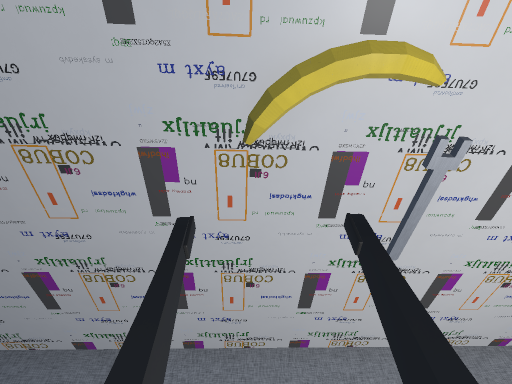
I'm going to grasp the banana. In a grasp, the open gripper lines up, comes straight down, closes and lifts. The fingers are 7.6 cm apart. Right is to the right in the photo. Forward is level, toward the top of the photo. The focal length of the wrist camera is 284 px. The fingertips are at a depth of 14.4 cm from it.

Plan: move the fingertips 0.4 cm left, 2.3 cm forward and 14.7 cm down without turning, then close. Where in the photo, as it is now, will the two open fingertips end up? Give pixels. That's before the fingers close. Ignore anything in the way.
(211, 87) and (298, 86)

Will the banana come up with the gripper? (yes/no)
no
